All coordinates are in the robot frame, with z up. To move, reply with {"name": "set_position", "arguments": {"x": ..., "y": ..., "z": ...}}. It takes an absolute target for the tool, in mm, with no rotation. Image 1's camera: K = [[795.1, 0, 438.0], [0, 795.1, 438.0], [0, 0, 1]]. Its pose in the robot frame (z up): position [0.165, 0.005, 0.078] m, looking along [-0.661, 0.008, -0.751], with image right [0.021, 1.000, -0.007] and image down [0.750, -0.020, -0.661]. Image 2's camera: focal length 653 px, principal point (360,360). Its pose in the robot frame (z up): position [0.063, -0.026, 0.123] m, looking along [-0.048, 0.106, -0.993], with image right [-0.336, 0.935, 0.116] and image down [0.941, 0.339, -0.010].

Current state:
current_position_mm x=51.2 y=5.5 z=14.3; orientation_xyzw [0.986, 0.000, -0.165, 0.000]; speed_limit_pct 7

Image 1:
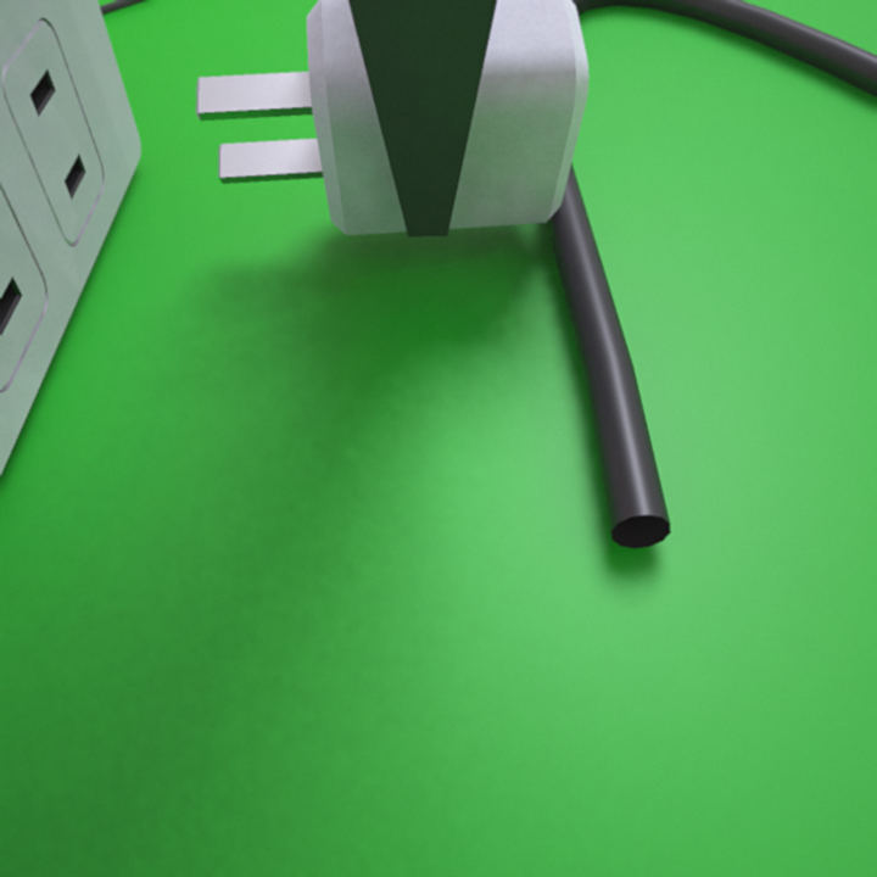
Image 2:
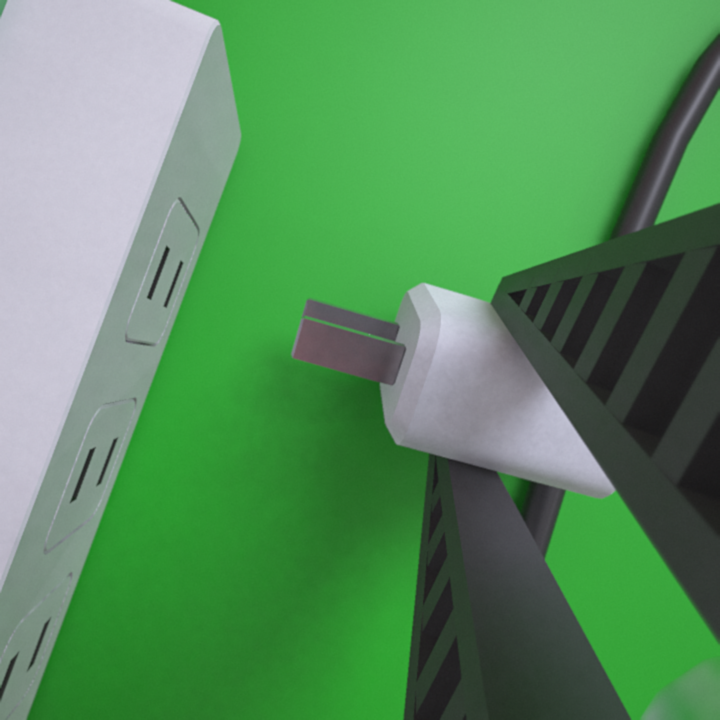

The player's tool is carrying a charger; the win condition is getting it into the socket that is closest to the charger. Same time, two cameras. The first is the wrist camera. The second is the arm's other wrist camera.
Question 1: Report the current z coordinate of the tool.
14.3
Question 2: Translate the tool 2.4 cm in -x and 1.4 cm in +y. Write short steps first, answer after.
Now at x=51.2 y=5.5 z=14.3
Move by x=-24.0 y=14.0 z=0.0
x: 51.2 - 24.0 = 27.2
y: 5.5 + 14.0 = 19.5
z: 14.3 + 0.0 = 14.3
Answer: {"name": "set_position", "arguments": {"x": 27.2, "y": 19.5, "z": 14.3}}
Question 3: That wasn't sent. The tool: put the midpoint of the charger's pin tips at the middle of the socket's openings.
{"name": "set_position", "arguments": {"x": 51.5, "y": -15.8, "z": 14.4}}
